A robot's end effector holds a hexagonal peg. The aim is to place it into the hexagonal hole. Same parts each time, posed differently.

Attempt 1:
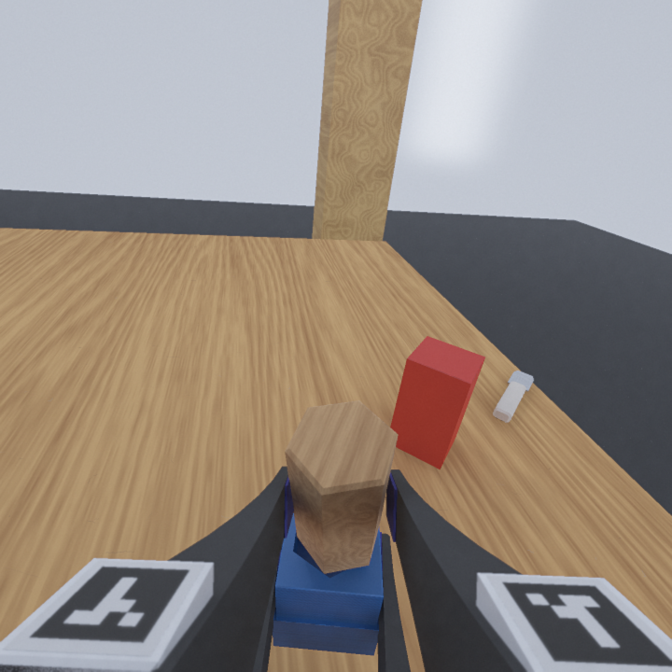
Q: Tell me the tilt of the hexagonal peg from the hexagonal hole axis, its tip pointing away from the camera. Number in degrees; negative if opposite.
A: 11
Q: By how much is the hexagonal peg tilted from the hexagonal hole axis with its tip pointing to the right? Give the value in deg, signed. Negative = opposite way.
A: 2

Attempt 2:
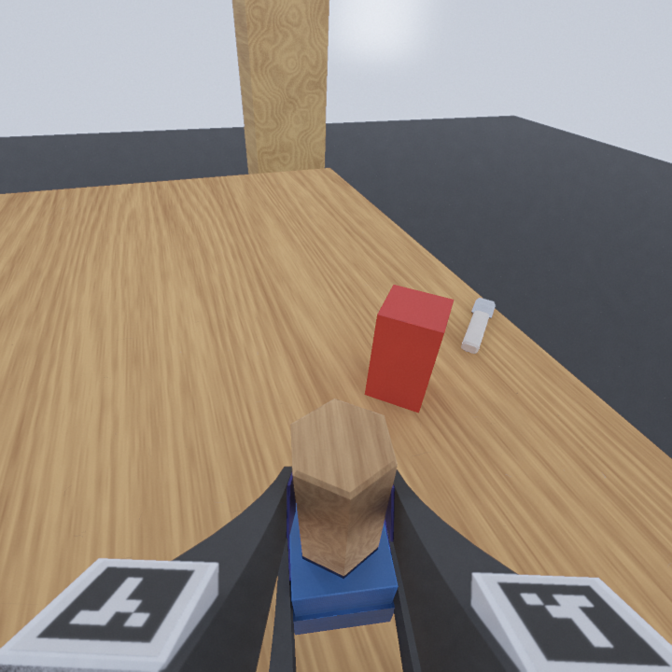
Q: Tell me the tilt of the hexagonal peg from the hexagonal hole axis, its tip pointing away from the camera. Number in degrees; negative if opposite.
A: 0
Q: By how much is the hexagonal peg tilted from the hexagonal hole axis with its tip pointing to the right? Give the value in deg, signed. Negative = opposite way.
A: 0

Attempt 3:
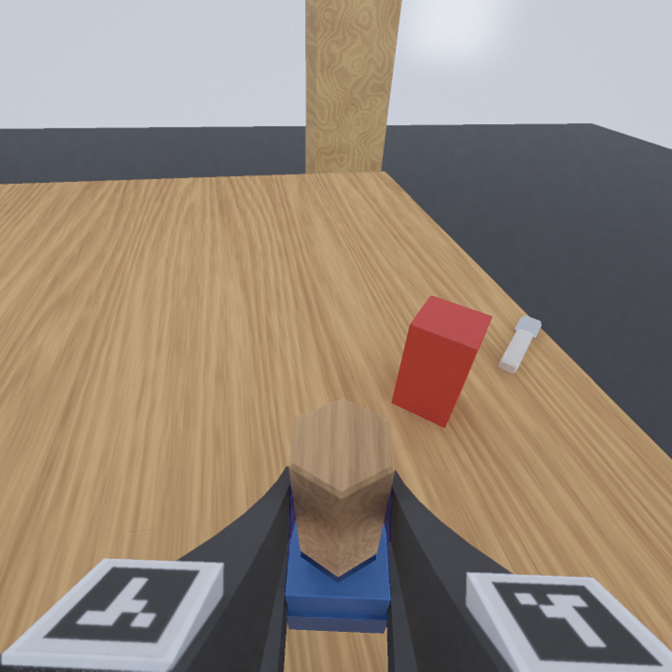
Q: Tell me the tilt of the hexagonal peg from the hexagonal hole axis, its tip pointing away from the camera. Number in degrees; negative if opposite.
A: 0
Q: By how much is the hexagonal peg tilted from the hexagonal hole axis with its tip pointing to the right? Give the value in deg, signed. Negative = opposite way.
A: 0

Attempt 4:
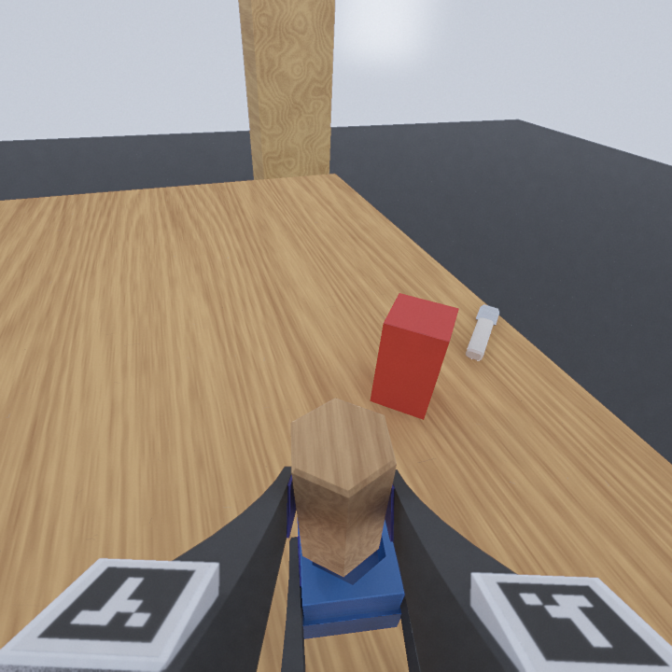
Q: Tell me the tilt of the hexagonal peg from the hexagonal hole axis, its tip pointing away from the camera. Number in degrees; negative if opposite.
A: 0
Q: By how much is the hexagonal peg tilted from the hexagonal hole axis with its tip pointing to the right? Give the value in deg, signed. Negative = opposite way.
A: 0

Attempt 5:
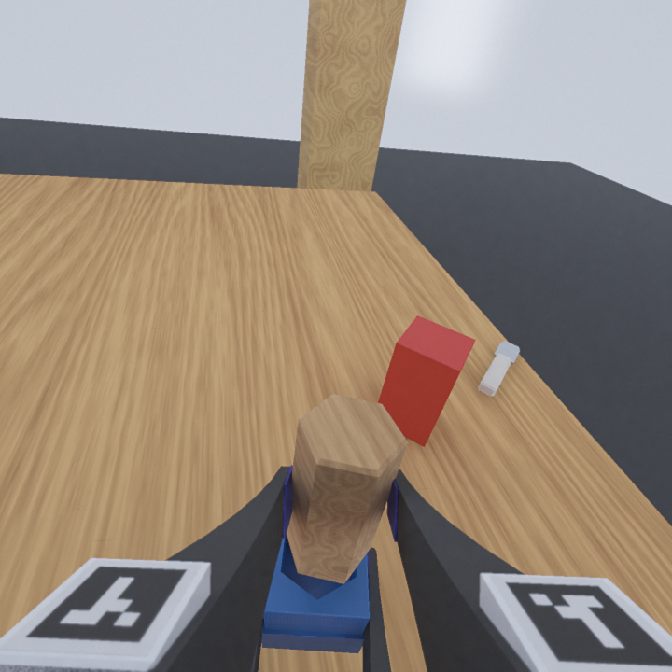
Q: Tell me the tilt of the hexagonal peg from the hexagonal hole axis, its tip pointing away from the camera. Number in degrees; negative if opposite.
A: -6
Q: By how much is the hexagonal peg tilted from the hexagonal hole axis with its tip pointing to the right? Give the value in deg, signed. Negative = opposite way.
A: -2

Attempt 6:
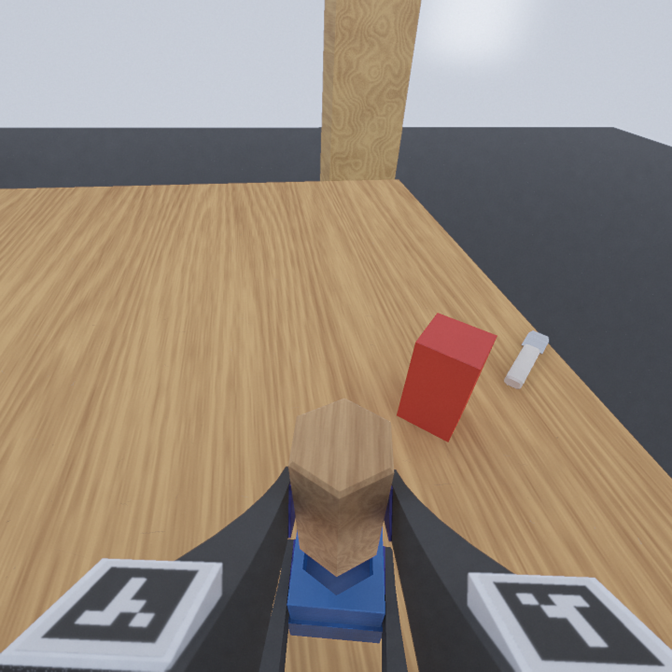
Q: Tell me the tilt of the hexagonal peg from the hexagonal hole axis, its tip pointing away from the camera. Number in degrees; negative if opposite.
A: 0
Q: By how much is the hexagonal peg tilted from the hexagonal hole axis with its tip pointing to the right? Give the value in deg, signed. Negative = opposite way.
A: 0

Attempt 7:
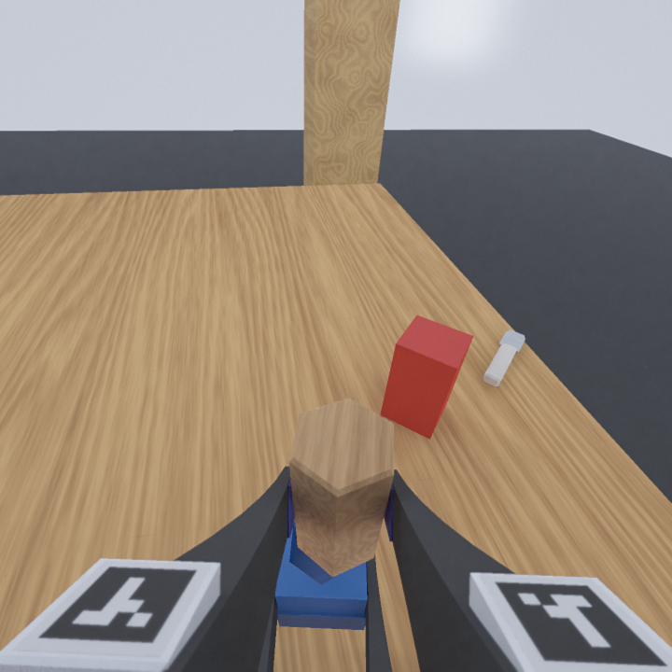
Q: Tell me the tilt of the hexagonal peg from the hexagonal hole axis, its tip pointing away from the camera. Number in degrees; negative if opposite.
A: 0
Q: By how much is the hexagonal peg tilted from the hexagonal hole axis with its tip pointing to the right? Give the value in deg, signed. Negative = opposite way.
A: -1

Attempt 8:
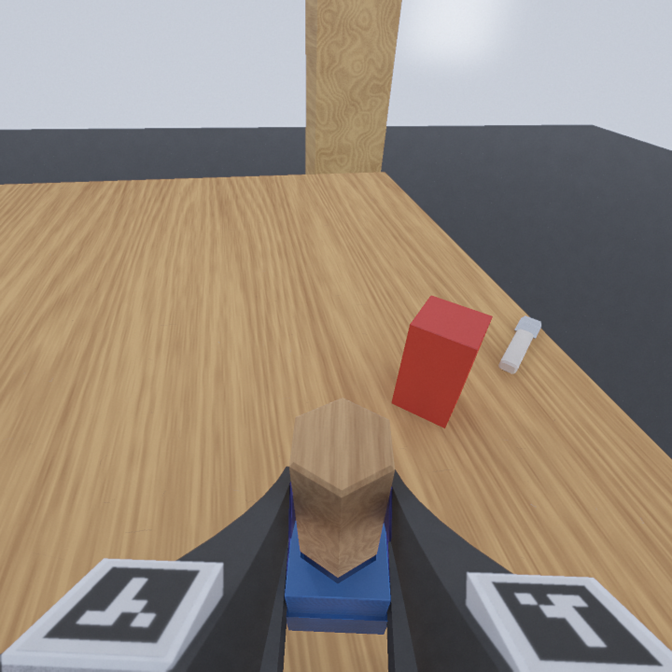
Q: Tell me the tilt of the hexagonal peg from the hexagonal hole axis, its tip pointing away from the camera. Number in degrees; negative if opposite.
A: 0
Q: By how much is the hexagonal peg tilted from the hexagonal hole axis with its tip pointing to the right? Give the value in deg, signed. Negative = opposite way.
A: 0
